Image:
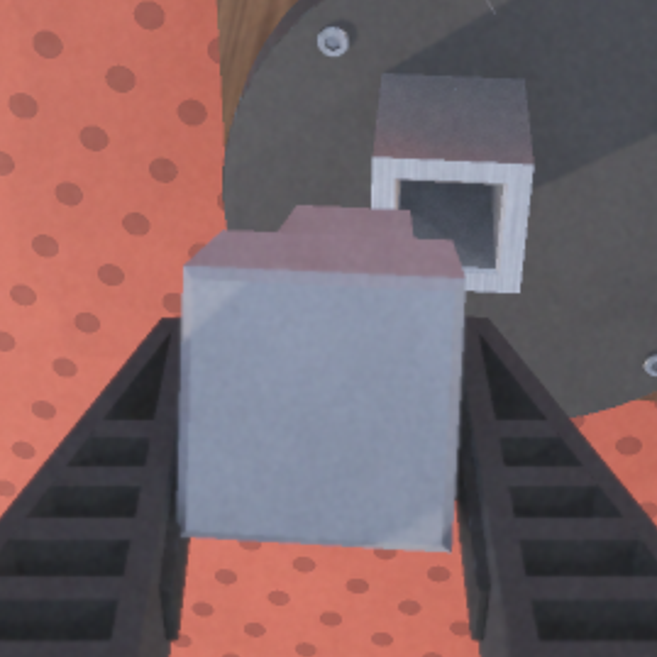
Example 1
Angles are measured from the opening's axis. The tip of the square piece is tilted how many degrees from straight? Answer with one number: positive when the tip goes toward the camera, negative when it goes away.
-26.8°
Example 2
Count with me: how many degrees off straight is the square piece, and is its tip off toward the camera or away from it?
26.8 degrees, away from the camera.
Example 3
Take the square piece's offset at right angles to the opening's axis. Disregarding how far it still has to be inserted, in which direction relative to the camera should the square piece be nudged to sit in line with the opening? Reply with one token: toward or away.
away
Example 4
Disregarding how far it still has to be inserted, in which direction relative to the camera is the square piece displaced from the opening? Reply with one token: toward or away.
toward
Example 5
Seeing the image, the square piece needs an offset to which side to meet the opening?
The right
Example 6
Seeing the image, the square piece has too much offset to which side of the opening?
The left
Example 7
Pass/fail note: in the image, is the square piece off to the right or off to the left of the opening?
Off to the left
